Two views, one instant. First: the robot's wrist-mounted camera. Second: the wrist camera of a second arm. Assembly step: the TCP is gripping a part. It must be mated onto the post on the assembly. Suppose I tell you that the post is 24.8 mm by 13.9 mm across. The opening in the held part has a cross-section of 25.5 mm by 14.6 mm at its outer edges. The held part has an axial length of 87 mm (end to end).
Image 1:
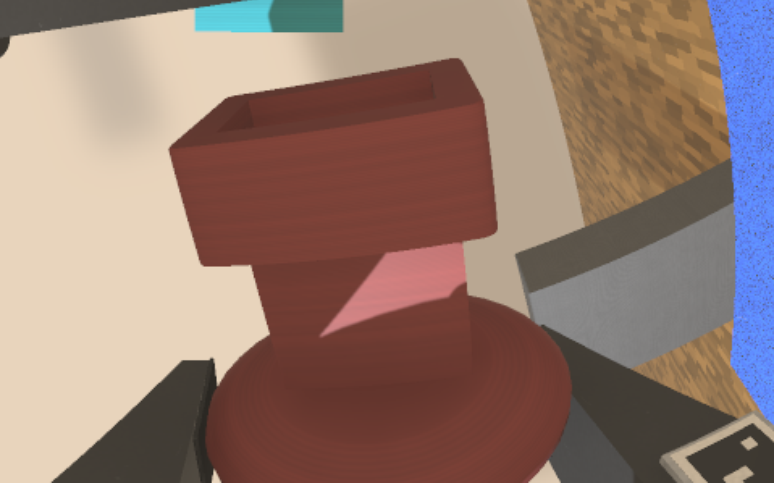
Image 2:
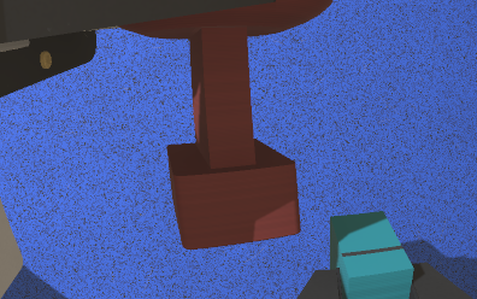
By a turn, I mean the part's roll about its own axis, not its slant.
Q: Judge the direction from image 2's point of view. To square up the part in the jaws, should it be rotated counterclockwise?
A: No
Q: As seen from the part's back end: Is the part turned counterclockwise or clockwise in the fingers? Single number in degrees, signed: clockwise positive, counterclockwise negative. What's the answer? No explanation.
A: -12
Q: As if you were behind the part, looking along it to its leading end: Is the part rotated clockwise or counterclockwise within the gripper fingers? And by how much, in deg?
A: Counterclockwise, 12°
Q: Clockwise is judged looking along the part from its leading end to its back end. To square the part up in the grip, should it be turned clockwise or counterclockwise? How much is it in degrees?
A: Counterclockwise, 12°
